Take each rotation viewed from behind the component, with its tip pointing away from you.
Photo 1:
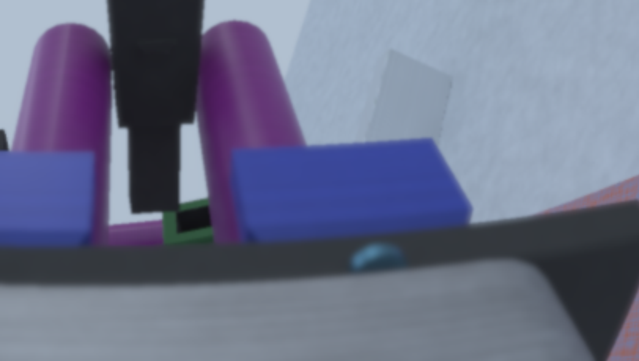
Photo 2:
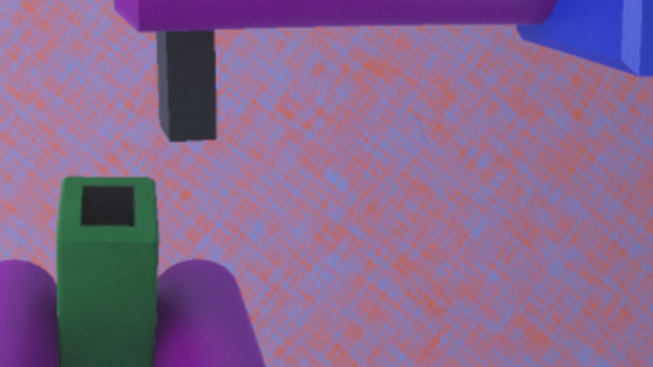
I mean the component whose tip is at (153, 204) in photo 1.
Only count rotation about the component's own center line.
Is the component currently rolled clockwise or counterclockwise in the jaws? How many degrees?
5 degrees counterclockwise
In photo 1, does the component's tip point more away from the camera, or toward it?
Away
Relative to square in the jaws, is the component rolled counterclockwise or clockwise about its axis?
Counterclockwise
